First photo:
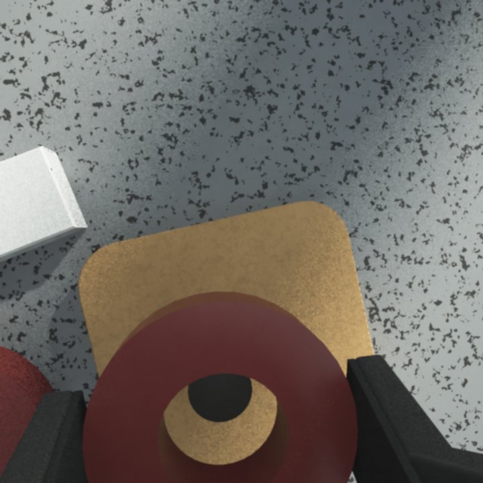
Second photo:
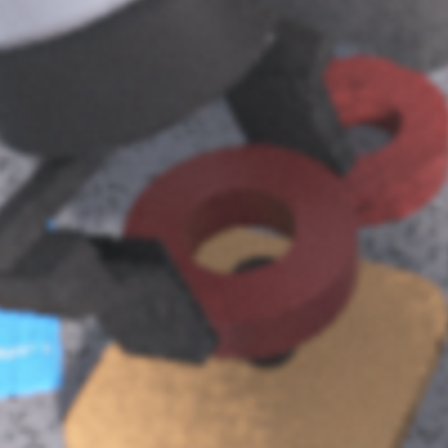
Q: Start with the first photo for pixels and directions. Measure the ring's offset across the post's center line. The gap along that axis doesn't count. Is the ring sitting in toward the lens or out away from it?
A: out

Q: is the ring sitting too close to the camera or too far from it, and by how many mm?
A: too far from the camera, 3.5 mm

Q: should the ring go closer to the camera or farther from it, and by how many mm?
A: closer to the camera, 3.5 mm
